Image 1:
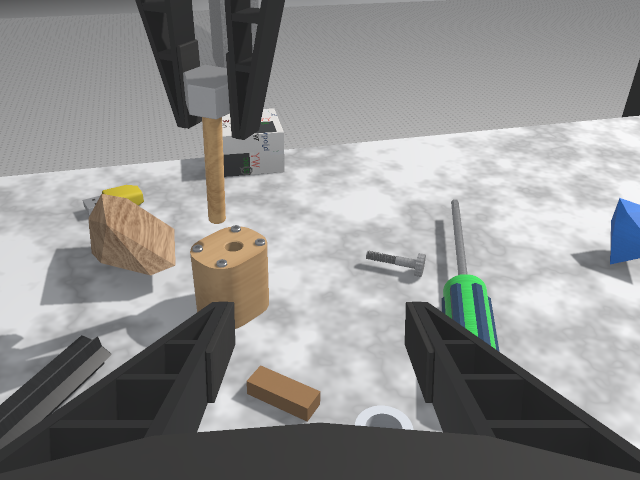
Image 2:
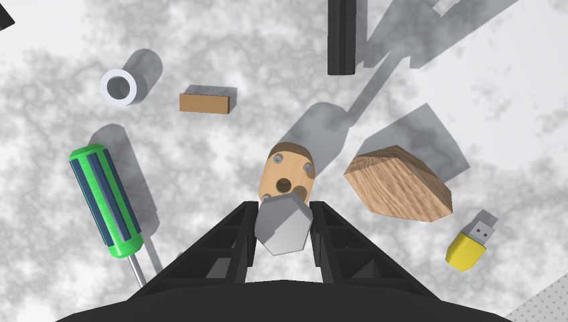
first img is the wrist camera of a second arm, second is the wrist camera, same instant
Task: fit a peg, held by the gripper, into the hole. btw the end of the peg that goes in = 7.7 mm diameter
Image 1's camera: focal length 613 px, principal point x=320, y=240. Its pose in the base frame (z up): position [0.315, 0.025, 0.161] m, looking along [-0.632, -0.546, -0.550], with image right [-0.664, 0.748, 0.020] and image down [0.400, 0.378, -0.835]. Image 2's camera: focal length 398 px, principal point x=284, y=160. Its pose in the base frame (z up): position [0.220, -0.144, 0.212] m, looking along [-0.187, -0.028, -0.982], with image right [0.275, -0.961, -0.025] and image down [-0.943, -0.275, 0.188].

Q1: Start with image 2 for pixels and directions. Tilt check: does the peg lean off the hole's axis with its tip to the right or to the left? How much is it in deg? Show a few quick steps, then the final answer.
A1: Tip at x=299, y=193
50 mm back along its center line: x=288, y=215
If it were straight, that would be at x=301, y=228
The difference has a component of 13.5 px to the left
At about 2.64 px/mm, that's 13.5 / 2.64 = 5.1 mm
Its tail end leans asin(5.1 / 50) = 6° that way, so its tip points to the right
Final answer: 6° right
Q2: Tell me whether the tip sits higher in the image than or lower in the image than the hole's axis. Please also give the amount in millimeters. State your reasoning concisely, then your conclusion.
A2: Tip at x=299, y=193, hole at x=283, y=185
Gap along the axis ≈ 11.7 mm
Pushed straight in, it lands at x=299, y=187
Its miss has a component of 1.4 px toward the bottom of the picture
Scale that way ≈ 1.83 px/mm
Offset = 1.4 / 1.83 = 0.8 mm
Final answer: 0.8 mm lower
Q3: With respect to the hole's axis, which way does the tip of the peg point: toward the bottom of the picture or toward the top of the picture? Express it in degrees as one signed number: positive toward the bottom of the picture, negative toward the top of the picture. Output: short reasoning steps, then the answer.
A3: Tip at x=299, y=193
50 mm back along its center line: x=288, y=215
If it were straight, that would be at x=301, y=228
The difference has a component of 12.3 px toward the top of the picture
At about 2.52 px/mm, that's 12.3 / 2.52 = 4.9 mm
Its tail end leans asin(4.9 / 50) = 6° that way, so its tip points toward the bottom of the picture
Final answer: 6
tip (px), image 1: x=217, y=218
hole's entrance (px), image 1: x=233, y=245
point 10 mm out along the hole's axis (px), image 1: x=232, y=227
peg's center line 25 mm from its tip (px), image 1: x=214, y=172
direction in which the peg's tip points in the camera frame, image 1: [-0.07, 0.75, 0.65]
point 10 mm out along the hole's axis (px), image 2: x=283, y=190
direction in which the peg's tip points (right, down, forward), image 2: [0.13, -0.09, 0.99]
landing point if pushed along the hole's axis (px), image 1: x=218, y=240
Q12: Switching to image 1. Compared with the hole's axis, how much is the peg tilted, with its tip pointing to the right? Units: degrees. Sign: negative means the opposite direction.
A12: -2
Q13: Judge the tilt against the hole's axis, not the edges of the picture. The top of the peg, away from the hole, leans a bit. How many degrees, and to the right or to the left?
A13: 2° to the right
